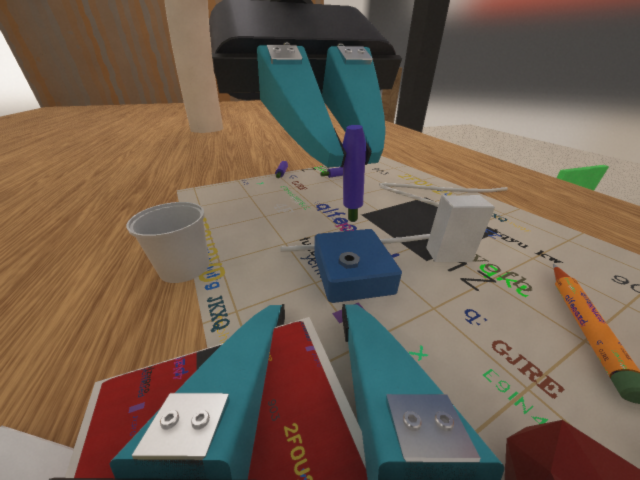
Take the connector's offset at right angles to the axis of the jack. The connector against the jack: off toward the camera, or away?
away
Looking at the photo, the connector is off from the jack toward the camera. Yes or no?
No
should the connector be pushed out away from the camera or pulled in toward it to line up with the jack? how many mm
pulled in toward the camera, 8.8 mm
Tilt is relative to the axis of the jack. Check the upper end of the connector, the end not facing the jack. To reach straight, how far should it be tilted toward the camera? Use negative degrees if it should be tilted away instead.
-6°
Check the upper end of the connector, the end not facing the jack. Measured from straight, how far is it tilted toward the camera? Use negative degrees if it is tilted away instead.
6°
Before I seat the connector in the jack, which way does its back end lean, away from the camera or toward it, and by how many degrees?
Toward the camera, by 6 degrees.
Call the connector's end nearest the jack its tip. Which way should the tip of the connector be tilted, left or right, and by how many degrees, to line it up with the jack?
Left, 3 degrees
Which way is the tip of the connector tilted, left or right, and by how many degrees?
Right, 3 degrees
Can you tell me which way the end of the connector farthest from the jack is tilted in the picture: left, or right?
Left
